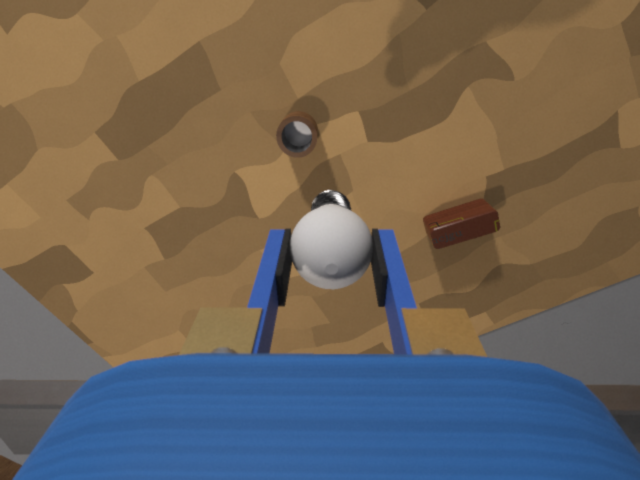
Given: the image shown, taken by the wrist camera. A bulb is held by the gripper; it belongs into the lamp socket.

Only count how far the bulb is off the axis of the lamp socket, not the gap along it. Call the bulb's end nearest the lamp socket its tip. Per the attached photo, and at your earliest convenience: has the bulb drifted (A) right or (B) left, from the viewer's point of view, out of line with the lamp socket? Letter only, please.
A

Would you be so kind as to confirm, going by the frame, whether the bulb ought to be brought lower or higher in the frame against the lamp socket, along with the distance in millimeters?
Higher, 13.3 mm

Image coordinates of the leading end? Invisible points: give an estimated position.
[330, 208]

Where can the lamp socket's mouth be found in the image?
[296, 137]

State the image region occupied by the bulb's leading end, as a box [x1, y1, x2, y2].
[312, 190, 349, 224]

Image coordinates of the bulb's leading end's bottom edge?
[330, 224]

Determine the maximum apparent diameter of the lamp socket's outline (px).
32 px

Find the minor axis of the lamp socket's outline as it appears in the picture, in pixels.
30 px

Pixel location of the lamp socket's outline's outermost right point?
[312, 137]

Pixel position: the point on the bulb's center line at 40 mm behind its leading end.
[331, 254]

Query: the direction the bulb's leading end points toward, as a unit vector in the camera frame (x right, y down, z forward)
[0.02, -0.46, 0.89]

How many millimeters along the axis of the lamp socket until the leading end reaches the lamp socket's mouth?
Hard to tell when looking along the axis: probably 63 to 87 mm. A look from the side would help.

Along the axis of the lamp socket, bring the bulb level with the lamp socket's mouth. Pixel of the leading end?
[330, 159]

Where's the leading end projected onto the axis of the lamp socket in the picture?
[281, 177]

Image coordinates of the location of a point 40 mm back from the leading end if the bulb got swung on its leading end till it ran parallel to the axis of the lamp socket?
[331, 254]
